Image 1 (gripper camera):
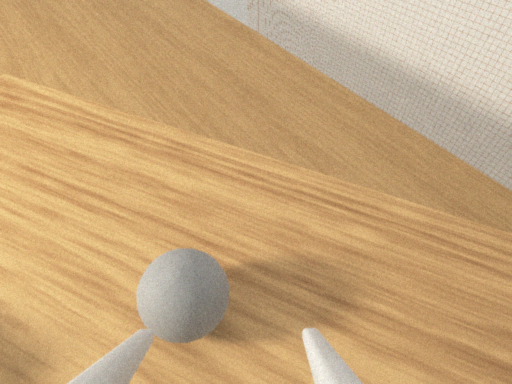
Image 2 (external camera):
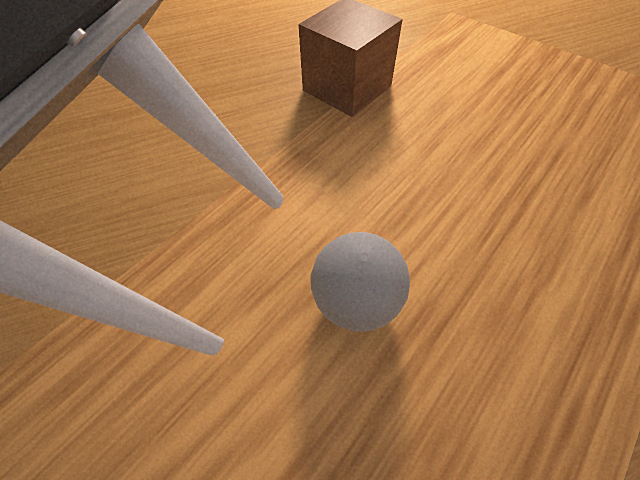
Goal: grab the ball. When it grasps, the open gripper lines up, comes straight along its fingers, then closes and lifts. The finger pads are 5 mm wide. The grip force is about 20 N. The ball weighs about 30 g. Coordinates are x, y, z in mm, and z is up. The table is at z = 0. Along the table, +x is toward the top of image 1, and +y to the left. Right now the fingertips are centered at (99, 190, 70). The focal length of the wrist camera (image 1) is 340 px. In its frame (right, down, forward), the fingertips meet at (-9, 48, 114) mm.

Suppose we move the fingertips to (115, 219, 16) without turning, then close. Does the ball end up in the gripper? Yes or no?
No
